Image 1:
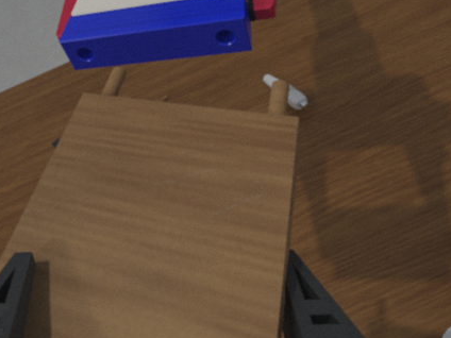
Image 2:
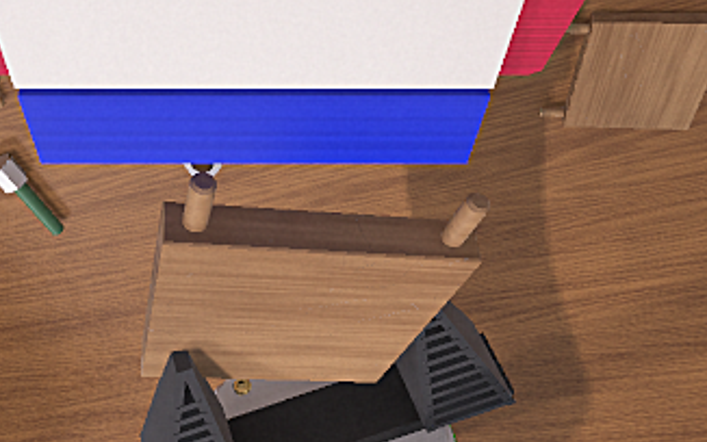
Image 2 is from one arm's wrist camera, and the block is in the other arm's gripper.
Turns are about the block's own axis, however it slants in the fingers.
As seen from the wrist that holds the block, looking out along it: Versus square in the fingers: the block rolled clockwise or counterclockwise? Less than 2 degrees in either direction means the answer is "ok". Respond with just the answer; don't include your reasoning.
Counterclockwise

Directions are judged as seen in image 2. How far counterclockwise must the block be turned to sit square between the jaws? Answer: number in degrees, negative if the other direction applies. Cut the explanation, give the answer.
15

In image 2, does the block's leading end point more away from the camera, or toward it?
Toward
